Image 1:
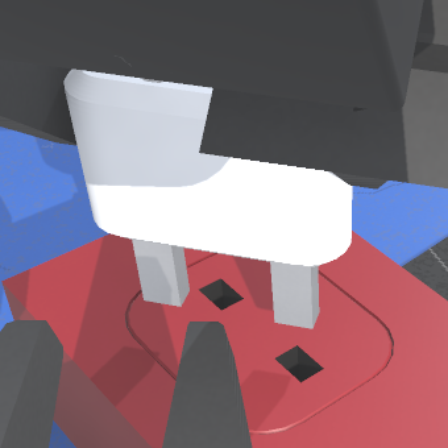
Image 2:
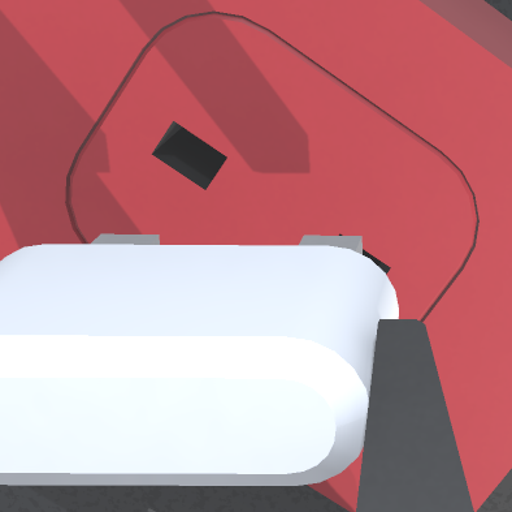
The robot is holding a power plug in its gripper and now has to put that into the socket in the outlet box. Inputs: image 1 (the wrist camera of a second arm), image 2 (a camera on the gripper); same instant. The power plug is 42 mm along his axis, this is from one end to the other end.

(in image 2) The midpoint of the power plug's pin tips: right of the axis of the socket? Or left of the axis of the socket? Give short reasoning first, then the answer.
Leading end at [233, 250], socket at [273, 212]
Gap along the axis ≈ 6.0 mm
Pushed straight in, it lands at [245, 234]
Its miss has a component of 29.6 px left
Scale that way ≈ 8.82 px/mm
Offset = 29.6 / 8.82 = 3.4 mm
=> left

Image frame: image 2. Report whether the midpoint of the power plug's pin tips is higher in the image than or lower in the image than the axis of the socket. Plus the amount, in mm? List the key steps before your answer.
Leading end at [233, 250], socket at [273, 212]
Gap along the axis ≈ 6.0 mm
Pushed straight in, it lands at [245, 234]
Its miss has a component of 21.9 px down in the image
Scale that way ≈ 8.45 px/mm
Offset = 21.9 / 8.45 = 2.6 mm
=> lower, 2.6 mm

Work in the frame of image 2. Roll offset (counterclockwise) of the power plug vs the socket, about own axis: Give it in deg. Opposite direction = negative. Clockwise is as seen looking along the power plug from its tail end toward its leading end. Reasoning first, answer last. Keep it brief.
Across its leading end, its midline runs from [104, 250] to [363, 251]
Matched to the socket, that would run from [121, 176] to [341, 322]
So it's rolled about 36° counterclockwise
=> 36
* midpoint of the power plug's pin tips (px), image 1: [231, 308]
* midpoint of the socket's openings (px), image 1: [258, 327]
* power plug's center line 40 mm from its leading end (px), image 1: [207, 92]
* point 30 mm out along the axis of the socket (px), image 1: [246, 181]
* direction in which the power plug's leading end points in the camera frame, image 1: [-0.05, 0.74, 0.67]
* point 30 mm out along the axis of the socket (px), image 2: [210, 307]
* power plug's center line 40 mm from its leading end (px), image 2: [122, 412]
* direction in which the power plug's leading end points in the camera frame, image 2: [-0.01, -0.34, 0.94]
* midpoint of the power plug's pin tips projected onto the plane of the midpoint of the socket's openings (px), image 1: [234, 334]
